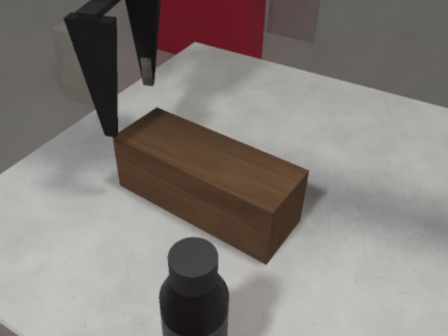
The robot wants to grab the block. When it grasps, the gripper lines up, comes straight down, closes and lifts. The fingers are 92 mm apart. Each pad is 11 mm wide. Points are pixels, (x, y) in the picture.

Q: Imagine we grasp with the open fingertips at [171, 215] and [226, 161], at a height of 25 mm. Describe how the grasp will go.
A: It's held firmly, and lifts cleanly.
